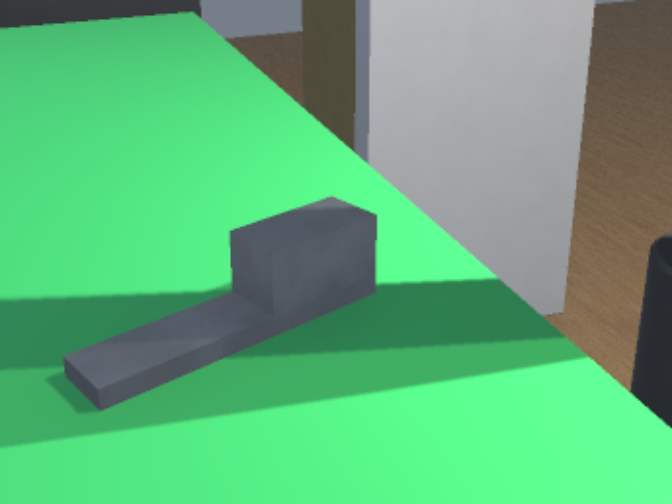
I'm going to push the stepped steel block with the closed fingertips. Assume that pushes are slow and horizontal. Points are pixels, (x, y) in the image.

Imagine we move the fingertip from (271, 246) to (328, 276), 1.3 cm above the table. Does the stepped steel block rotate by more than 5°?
Yes.
